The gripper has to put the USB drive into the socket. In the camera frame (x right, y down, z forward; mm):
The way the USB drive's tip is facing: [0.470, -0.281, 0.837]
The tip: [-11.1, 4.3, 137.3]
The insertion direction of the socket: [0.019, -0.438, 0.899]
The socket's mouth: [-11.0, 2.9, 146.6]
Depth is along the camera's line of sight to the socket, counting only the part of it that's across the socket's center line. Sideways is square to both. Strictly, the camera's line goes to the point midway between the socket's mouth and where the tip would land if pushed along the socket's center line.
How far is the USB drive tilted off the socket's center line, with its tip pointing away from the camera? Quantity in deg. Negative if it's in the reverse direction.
1
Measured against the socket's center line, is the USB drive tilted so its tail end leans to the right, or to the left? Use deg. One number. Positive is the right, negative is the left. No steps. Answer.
-28
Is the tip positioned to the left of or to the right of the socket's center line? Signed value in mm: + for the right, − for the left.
-0.5
